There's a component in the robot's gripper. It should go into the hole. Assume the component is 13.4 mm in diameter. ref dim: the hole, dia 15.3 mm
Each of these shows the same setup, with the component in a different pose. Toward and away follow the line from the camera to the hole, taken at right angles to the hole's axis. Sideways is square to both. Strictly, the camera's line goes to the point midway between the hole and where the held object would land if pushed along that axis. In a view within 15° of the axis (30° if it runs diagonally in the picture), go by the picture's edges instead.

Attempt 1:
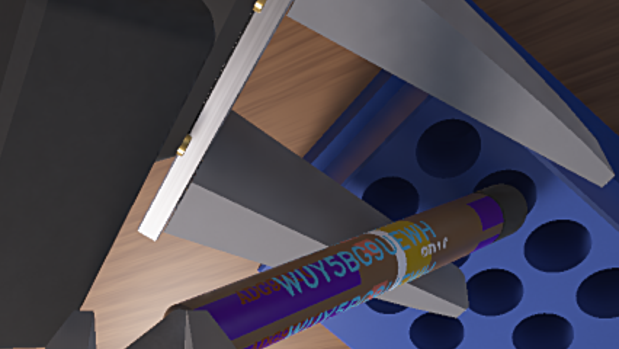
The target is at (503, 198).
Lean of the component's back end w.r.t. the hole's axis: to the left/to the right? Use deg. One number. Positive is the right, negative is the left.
-27

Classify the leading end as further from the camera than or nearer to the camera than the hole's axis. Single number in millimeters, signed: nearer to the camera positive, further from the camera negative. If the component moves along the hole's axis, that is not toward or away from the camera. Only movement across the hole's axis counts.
-1.5

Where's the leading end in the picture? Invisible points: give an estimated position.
(501, 210)

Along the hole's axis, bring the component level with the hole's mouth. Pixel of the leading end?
(501, 204)

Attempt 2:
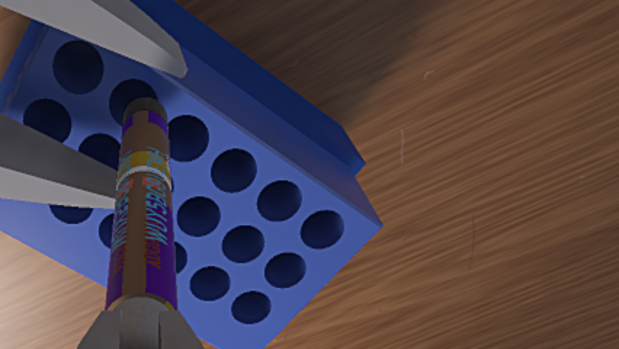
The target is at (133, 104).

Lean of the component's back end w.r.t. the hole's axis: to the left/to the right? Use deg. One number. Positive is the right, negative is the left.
-1

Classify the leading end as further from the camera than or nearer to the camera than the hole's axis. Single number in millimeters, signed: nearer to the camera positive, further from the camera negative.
-2.0

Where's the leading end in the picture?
(145, 119)

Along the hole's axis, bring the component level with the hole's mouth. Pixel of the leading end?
(145, 111)

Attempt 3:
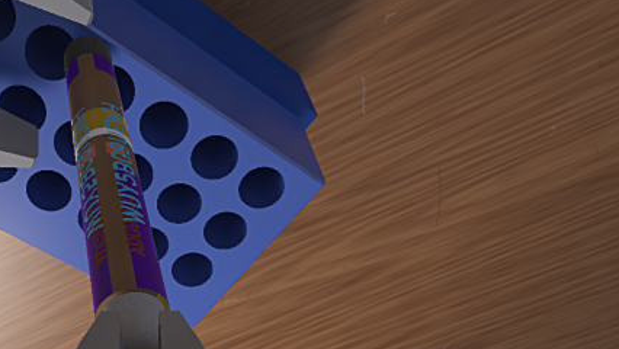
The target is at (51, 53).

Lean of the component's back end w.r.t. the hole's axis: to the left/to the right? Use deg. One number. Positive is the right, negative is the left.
+8

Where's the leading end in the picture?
(87, 58)

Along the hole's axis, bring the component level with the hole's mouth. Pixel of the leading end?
(88, 54)

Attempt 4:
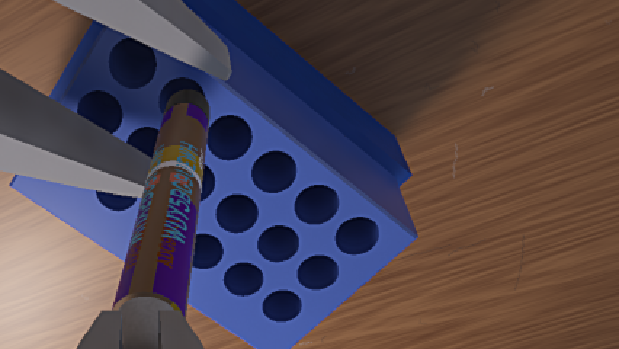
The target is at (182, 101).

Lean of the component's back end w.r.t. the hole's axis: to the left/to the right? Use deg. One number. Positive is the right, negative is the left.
0

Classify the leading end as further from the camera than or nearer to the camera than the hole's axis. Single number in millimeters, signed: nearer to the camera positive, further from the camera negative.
+3.9

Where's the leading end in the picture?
(187, 111)

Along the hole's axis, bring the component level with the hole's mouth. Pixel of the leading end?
(191, 91)

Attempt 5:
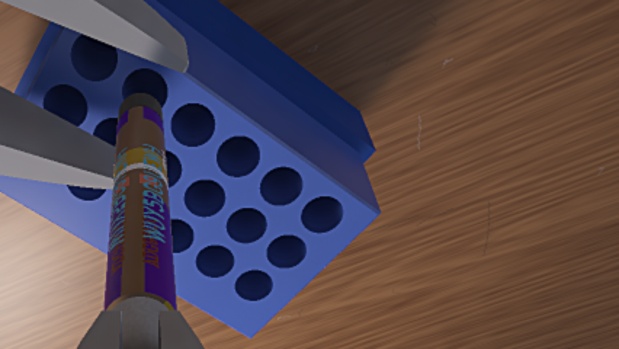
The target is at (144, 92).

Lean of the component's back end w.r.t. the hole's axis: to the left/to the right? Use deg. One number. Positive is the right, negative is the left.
+4

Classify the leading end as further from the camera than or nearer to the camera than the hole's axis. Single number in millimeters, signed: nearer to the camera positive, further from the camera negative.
+2.5

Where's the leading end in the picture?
(140, 114)

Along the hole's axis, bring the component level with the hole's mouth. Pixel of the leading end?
(146, 84)

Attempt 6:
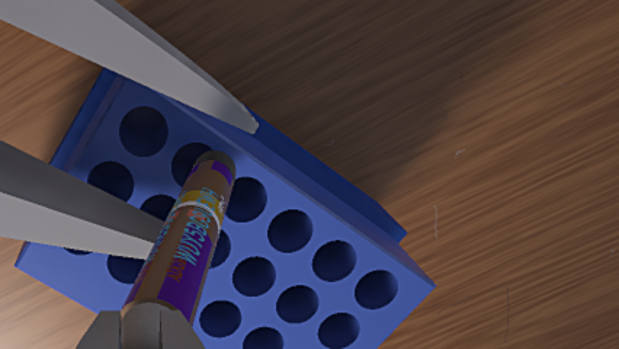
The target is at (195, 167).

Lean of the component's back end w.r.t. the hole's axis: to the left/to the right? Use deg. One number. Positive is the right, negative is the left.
-11

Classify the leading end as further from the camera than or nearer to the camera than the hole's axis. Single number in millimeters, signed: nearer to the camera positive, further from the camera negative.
-2.2

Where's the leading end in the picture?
(214, 171)

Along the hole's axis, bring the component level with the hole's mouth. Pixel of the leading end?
(213, 167)

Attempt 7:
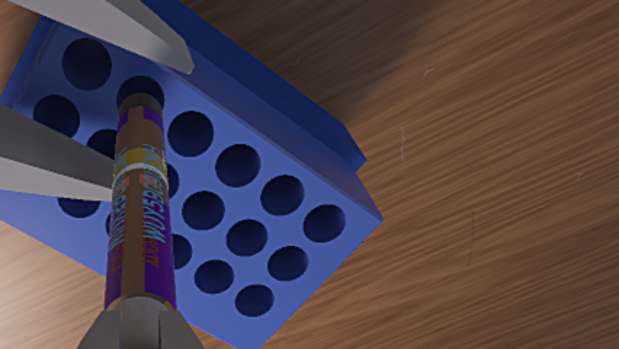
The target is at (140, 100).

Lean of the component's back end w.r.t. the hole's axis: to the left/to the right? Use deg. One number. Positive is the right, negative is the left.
0

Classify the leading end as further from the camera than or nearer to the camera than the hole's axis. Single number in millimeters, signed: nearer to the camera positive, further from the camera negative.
0.0

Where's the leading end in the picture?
(140, 114)

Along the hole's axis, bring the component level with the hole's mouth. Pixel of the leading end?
(140, 100)
